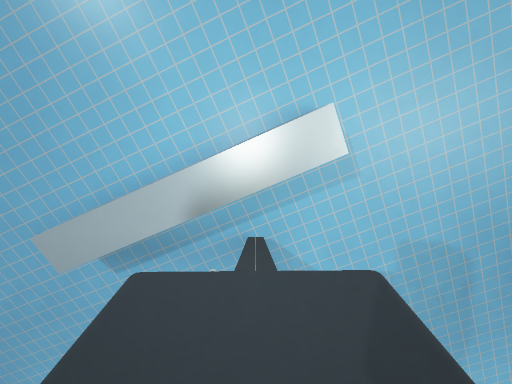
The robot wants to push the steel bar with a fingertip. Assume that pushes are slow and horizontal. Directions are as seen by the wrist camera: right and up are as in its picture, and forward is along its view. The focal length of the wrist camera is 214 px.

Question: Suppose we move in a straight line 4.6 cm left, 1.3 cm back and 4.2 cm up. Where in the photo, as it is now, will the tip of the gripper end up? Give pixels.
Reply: (176, 181)

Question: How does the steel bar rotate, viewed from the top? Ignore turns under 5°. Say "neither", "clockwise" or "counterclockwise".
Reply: neither

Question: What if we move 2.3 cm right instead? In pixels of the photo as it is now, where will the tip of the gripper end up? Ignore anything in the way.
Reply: (291, 248)

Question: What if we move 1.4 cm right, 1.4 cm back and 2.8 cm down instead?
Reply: (279, 304)
